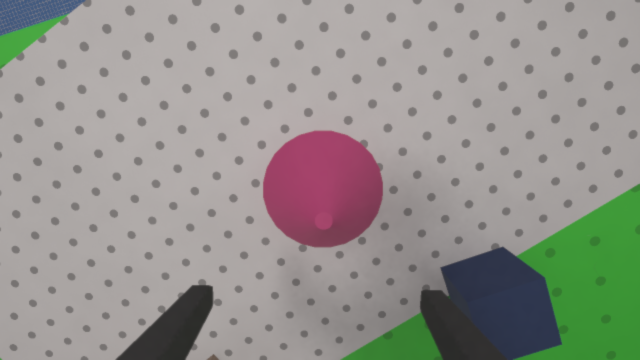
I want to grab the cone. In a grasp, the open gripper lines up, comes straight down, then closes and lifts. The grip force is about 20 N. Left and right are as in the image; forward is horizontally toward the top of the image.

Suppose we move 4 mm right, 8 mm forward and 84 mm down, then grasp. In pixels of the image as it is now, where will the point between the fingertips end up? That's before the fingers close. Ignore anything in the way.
[324, 208]

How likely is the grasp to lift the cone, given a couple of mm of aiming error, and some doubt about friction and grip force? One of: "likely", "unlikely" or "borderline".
borderline
